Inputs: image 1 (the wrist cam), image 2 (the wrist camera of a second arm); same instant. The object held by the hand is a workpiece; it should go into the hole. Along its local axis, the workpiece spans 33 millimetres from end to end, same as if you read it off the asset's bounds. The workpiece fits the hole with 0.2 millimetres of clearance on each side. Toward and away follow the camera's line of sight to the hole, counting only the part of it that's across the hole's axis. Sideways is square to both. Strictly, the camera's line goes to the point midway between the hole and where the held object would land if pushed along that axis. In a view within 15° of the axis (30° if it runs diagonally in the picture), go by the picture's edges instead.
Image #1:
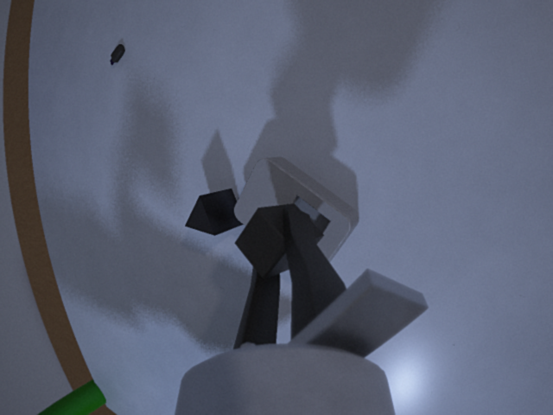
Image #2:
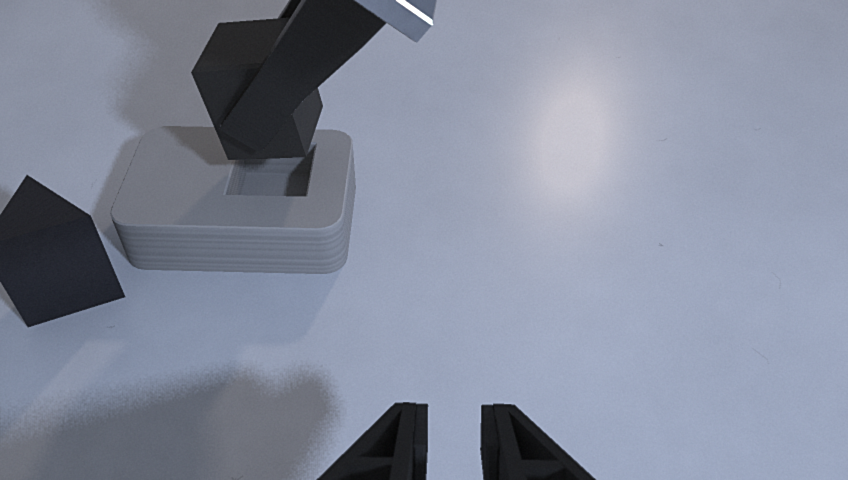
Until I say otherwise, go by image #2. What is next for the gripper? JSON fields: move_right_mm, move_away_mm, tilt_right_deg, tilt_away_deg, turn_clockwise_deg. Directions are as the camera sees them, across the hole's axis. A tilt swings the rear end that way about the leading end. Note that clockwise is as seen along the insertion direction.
{"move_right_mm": -3.6, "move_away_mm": 1.1, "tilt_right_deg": 8, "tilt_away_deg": -3, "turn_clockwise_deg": -5}

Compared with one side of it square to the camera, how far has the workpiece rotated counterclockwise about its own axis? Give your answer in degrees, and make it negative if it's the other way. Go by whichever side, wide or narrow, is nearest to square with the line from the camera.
-25.8
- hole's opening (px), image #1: [302, 224]
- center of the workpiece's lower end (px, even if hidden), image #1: [297, 234]
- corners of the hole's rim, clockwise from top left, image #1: [296, 195], [330, 221], [308, 253], [277, 227]
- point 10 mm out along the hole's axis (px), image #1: [295, 228]
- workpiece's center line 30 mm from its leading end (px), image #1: [264, 243]
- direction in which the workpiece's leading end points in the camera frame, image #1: [0.59, -0.07, 0.80]
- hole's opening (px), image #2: [271, 167]
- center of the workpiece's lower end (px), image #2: [277, 134]
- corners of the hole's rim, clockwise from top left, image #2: [240, 141], [315, 143], [305, 195], [225, 193]
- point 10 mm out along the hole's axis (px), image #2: [267, 143]
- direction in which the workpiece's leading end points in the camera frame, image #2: [0.15, 0.69, 0.71]
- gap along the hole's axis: 1.39 cm
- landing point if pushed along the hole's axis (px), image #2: [283, 168]
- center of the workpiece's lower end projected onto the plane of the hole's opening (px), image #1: [307, 228]
